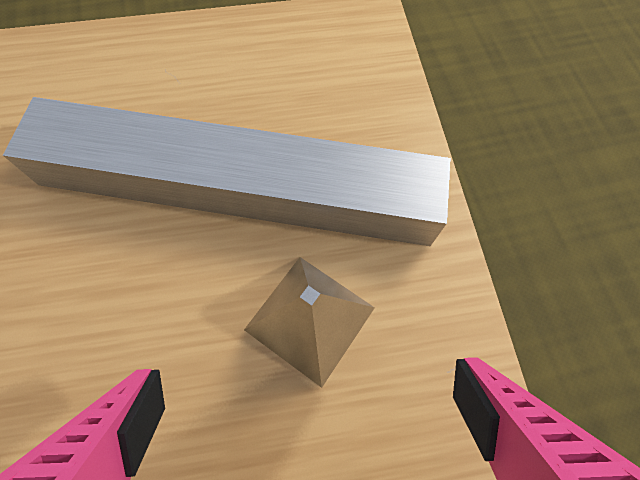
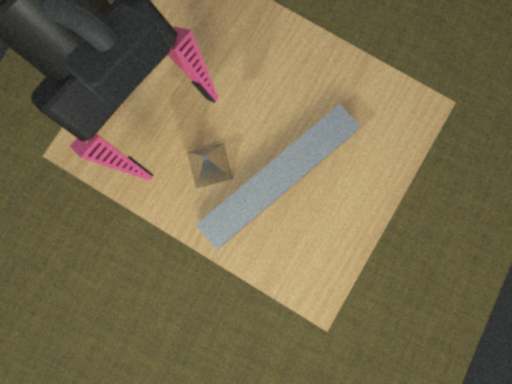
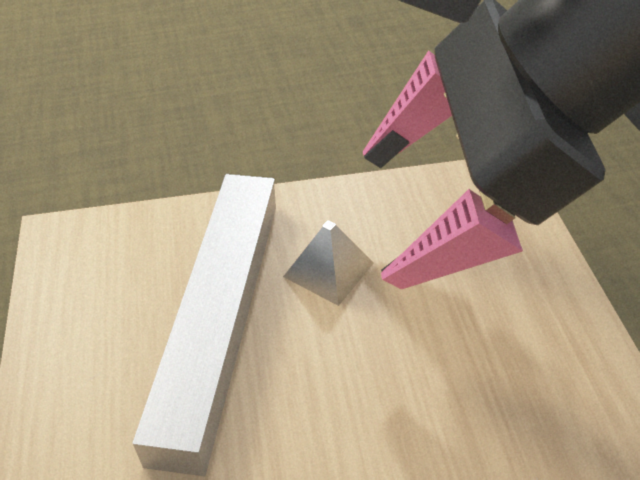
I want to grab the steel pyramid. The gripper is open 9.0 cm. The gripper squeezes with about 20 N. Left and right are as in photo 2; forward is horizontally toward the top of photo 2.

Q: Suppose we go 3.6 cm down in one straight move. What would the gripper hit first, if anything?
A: Nothing
